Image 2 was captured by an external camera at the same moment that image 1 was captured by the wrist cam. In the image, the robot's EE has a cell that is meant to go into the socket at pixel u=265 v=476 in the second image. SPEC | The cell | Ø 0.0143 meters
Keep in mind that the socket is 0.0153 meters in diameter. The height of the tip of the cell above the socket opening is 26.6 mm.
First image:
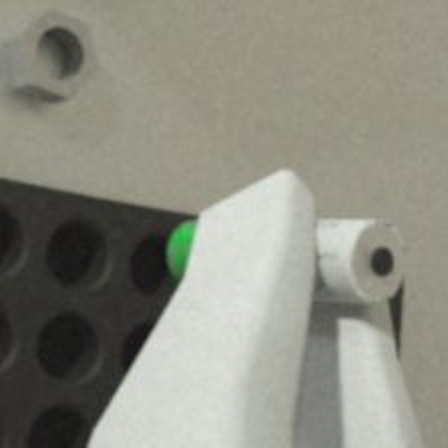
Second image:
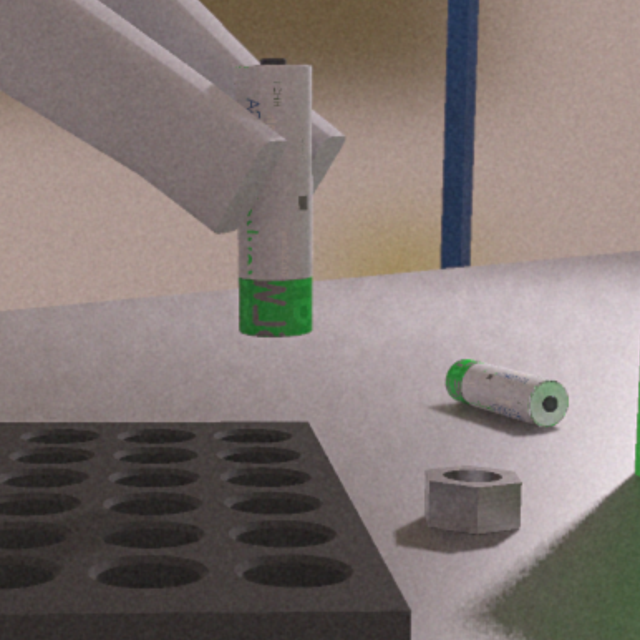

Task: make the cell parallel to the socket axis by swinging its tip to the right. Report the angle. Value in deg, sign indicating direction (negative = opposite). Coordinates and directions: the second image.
-1
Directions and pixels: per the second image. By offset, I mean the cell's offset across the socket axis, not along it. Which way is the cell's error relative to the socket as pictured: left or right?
Right
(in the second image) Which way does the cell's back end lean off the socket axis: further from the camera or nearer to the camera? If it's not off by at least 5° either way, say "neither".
neither
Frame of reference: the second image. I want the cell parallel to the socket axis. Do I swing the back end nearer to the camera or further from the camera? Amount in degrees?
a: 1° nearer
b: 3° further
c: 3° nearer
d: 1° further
b
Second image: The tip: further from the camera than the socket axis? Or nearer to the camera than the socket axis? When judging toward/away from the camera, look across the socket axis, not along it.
Further
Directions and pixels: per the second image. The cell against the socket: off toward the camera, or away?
away
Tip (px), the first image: [194, 254]
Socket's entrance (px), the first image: [160, 267]
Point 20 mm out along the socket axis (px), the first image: [209, 269]
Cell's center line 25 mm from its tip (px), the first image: [277, 258]
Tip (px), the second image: [276, 332]
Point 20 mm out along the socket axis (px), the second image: [266, 372]
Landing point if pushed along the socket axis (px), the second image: [274, 467]
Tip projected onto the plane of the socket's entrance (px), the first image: [128, 253]
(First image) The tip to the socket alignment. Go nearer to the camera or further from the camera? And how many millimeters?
Further, 8.5 mm
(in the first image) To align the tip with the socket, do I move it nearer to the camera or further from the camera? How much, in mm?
Further, 8.5 mm
